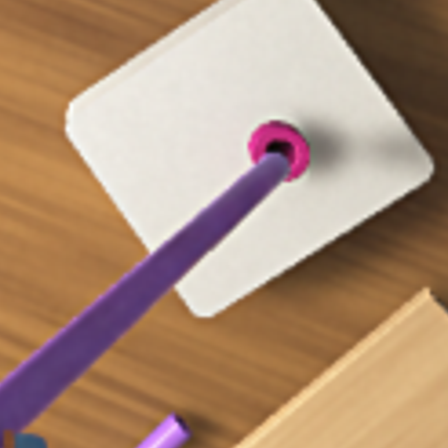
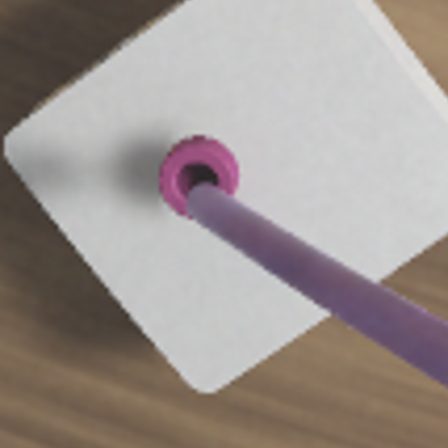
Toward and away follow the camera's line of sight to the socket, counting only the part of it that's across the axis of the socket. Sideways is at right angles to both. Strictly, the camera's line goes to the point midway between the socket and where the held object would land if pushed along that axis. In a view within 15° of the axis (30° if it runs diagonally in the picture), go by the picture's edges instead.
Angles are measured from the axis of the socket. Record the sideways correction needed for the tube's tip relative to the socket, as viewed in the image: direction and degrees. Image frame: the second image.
Right, 23°
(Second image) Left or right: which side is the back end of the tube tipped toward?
Right
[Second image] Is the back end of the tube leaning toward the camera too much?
Yes
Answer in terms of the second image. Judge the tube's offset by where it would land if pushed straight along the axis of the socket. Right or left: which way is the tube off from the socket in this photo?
It's off to the right.
